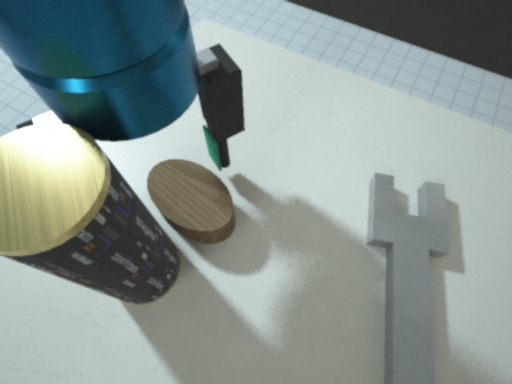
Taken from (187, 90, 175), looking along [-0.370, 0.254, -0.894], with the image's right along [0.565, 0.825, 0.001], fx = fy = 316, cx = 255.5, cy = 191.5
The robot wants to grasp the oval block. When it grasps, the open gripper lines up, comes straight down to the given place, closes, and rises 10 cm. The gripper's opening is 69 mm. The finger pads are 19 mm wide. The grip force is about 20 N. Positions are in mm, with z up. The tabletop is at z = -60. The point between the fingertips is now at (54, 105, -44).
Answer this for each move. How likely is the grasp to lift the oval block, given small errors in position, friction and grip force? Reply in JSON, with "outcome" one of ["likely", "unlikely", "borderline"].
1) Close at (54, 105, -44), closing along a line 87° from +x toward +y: {"outcome": "likely"}
